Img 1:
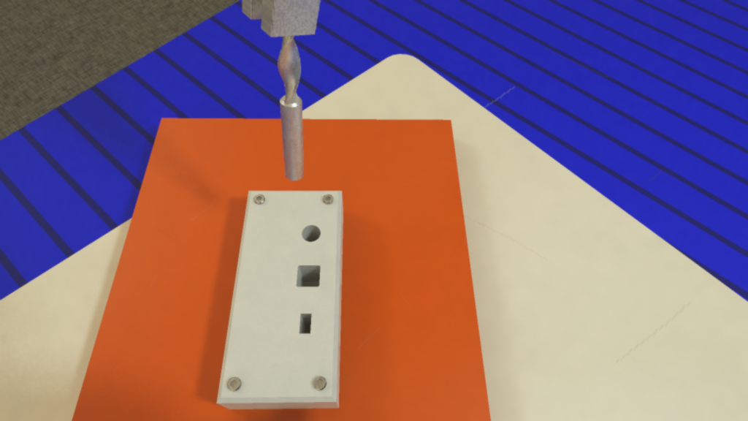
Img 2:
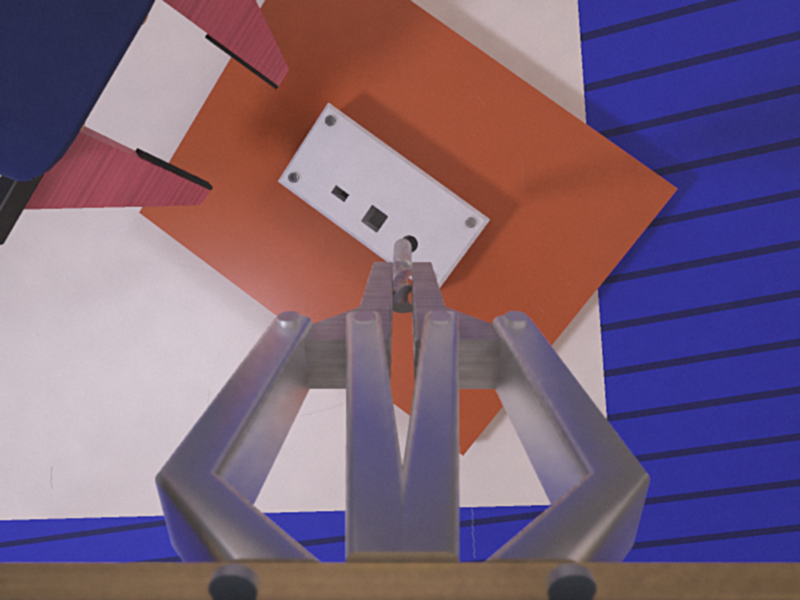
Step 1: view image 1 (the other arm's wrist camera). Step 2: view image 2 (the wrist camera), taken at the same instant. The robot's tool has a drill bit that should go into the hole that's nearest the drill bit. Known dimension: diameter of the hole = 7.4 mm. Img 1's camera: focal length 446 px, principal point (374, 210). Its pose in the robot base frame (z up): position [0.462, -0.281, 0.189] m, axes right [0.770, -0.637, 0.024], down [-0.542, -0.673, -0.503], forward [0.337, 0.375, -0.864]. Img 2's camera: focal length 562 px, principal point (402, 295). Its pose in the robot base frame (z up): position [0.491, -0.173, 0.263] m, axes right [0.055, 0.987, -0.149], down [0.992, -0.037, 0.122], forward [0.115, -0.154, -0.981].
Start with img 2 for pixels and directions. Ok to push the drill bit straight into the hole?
Not yet. Swing the drill bit's rear end 8° left and 11° up in the image, pivoting on its leading end. Move the drill bit 3 mm left. Then slide it straight in.
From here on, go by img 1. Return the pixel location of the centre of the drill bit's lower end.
(294, 175)
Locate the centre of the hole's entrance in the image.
(311, 233)
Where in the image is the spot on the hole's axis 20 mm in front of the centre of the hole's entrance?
(305, 207)
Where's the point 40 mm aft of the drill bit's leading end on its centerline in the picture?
(289, 60)
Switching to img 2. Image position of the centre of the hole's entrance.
(409, 244)
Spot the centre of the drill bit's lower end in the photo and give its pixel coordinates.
(402, 246)
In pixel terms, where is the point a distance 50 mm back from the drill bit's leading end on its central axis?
(402, 290)
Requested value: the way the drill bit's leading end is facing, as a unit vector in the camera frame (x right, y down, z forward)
[0.00, -0.31, 0.95]
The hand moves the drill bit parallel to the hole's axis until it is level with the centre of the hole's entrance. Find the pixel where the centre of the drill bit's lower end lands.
(415, 243)
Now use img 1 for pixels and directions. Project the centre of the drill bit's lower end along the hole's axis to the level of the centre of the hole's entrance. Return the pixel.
(306, 228)
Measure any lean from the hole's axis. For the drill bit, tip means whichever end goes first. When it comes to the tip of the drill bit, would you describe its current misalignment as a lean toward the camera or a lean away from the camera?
Toward
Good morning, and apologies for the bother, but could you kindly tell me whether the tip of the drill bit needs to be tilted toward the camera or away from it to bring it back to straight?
Away
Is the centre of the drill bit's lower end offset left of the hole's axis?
yes
